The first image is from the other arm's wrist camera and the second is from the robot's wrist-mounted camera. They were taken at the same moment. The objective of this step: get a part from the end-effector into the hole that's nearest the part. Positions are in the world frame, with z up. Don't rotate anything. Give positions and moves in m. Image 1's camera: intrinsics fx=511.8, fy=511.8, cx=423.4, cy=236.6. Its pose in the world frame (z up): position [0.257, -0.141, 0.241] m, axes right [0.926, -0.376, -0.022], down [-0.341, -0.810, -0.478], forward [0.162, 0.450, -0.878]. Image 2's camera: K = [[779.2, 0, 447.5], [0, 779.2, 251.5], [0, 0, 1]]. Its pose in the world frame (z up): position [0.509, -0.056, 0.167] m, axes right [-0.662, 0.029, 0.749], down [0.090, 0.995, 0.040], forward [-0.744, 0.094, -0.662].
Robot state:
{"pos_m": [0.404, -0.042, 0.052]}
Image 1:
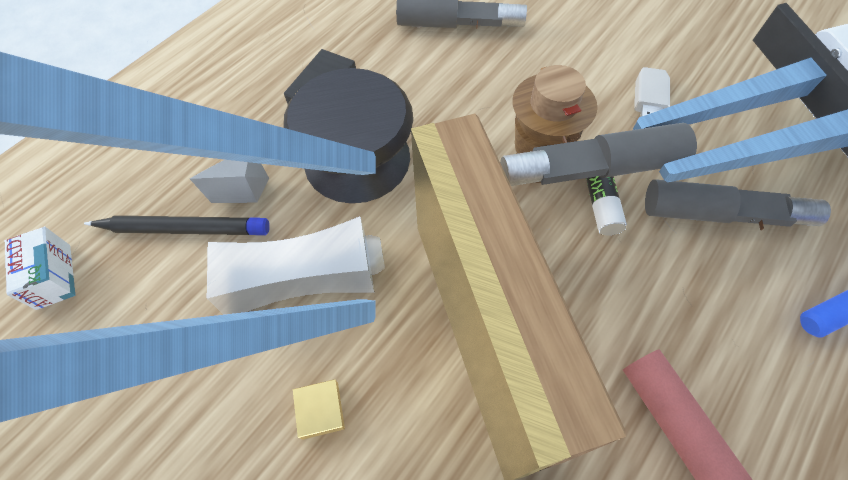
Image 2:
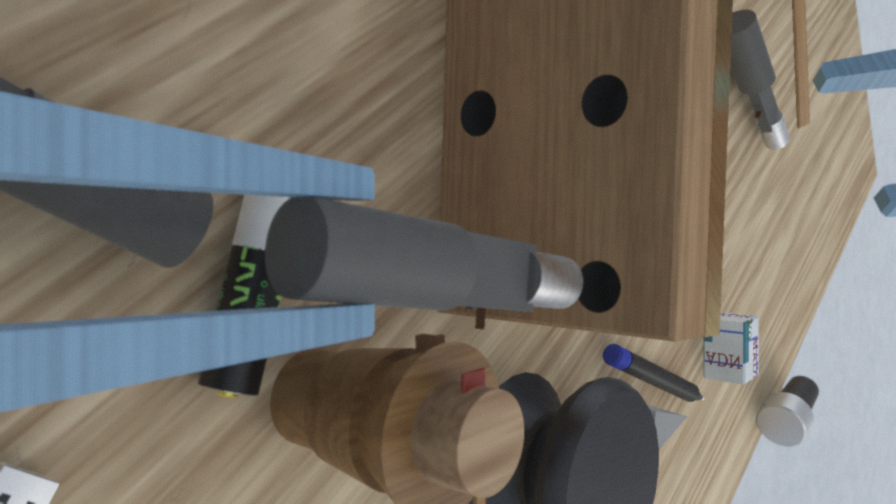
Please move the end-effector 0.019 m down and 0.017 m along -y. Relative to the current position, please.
[0.000, -0.017, -0.019]

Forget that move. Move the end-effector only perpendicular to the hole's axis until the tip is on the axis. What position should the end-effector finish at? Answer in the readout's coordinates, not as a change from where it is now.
[0.404, -0.041, 0.057]
